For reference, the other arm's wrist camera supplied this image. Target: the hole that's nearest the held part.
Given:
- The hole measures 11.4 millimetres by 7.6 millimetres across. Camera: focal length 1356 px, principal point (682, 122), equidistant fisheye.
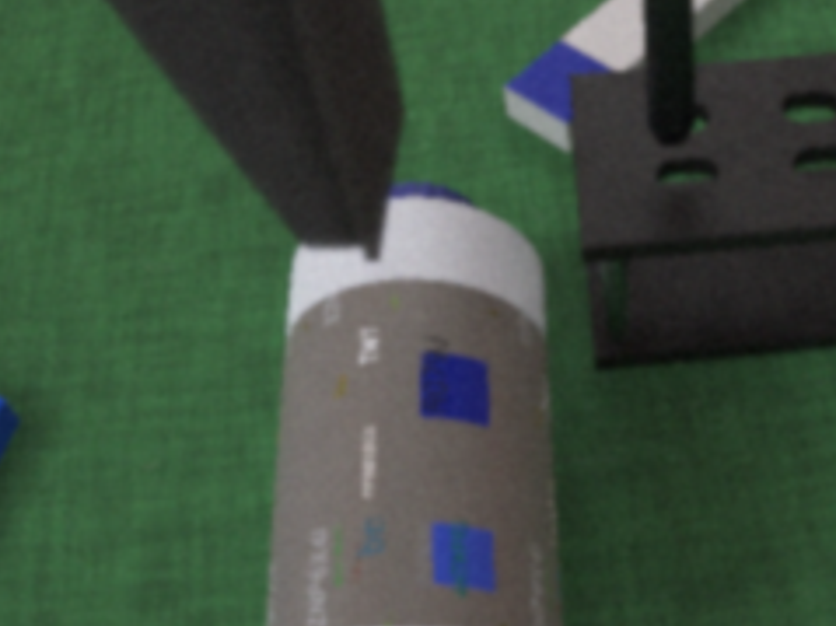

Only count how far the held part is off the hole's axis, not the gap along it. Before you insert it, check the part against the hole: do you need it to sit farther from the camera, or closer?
Closer
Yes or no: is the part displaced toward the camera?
No
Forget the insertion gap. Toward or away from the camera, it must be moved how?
Toward the camera
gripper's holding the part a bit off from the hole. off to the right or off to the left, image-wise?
to the left
